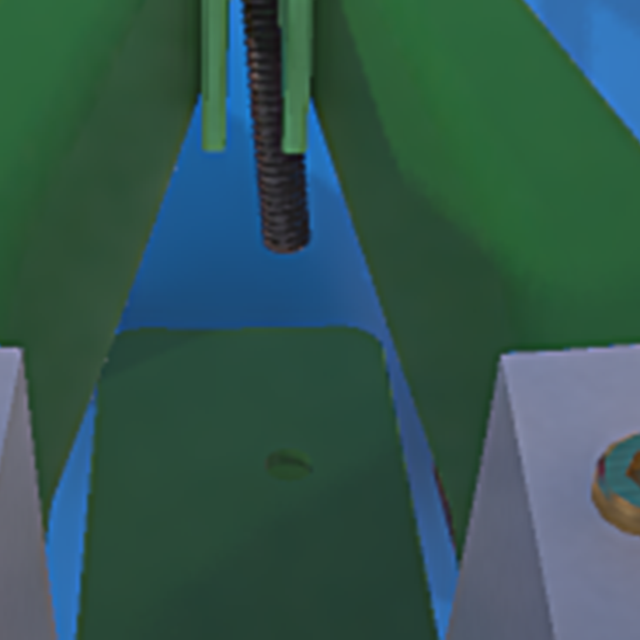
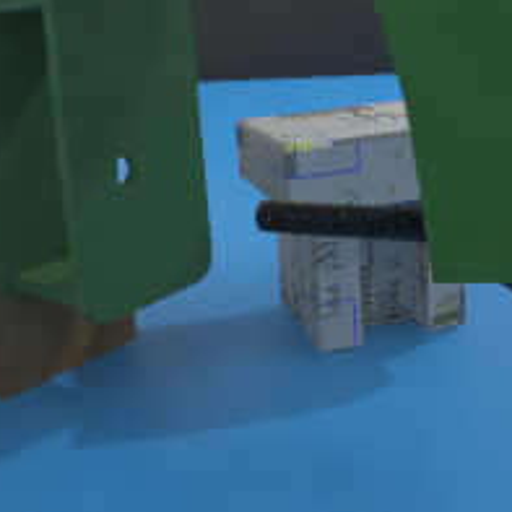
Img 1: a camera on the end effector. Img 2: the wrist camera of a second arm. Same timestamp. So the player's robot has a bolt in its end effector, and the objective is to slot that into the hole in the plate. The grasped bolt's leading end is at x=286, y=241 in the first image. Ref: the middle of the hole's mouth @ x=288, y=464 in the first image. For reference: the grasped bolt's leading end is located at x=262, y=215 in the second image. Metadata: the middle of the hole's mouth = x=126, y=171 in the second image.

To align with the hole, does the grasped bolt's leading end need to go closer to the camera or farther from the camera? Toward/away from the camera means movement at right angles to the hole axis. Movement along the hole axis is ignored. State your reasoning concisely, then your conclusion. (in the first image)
The first image: tip at x=286, y=241, hole at x=288, y=464
The second image: tip at x=262, y=215, hole at x=126, y=171
Let g be the gap along the axis, d the offset away from the first image's camera, and s the offset to the right in the first image
s ≈ -1.1 mm
In the first image it looks 23.1 mm out along the axis: 0.71 g + 0.7 d = 23.1
In the second image it looks 5.0 mm across the axis (down is positive): 0.98 d + 0.18 s = 5.0
Solving: g = 27.3 mm, d = 5.3 mm
=> closer
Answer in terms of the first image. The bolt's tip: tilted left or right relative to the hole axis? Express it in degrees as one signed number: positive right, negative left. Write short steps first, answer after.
Tip at x=286, y=241
20 mm back along its center line: x=272, y=73
If it were straight, that would be at x=291, y=72
The difference has a component of 19.0 px left
At about 10.68 px/mm, that's 19.0 / 10.68 = 1.8 mm
Its back end leans asin(1.8 / 20) = 5° that way, so its tip points right
=> 5
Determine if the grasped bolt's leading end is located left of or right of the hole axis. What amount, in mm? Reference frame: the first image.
1.1 mm left
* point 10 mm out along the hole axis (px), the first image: x=291, y=399
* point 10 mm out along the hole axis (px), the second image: x=170, y=174
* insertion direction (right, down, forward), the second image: [-0.77, 0.02, 0.64]
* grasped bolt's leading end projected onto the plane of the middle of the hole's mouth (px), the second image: x=132, y=201
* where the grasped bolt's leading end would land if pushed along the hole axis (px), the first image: x=280, y=432
